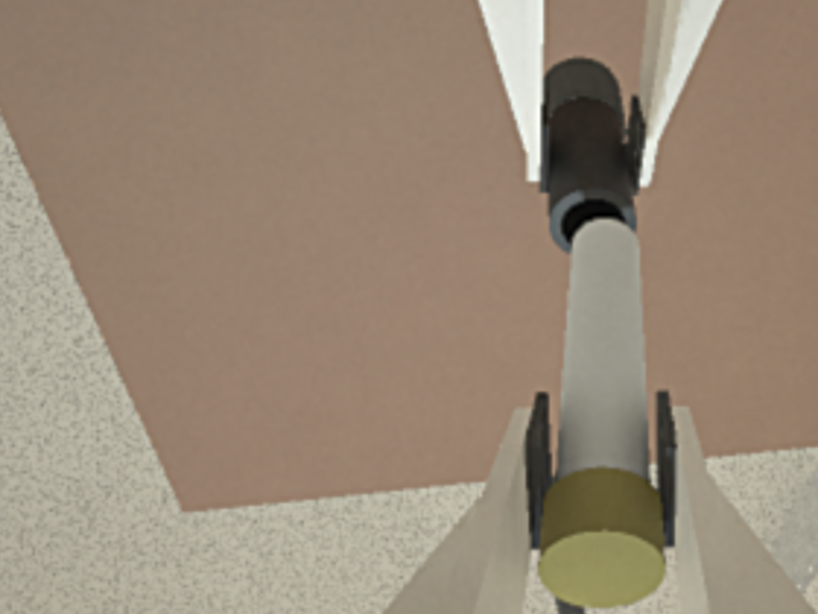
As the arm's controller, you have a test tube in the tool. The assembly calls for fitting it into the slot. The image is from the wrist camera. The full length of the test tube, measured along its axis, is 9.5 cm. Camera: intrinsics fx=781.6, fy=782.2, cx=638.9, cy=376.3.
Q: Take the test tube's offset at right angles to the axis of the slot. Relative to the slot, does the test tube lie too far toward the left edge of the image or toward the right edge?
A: It lies too far toward the right edge.
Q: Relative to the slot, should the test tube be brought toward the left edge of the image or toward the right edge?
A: It should be brought toward the left edge.
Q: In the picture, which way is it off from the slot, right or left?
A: right
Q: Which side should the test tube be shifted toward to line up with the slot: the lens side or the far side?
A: the far side
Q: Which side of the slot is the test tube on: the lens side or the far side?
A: the lens side
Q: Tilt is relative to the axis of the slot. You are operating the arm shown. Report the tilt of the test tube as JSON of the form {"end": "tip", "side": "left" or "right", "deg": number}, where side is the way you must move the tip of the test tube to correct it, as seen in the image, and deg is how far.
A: {"end": "tip", "side": "left", "deg": 4}
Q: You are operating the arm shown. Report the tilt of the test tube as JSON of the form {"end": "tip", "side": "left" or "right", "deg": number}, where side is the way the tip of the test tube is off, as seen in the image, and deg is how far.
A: {"end": "tip", "side": "right", "deg": 4}
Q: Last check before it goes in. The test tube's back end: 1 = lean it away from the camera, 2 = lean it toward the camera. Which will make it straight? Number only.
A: 1
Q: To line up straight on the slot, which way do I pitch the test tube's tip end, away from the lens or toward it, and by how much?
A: Toward the lens, 9°
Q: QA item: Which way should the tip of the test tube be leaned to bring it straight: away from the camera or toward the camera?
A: The tip should be leaned 9° toward the camera.
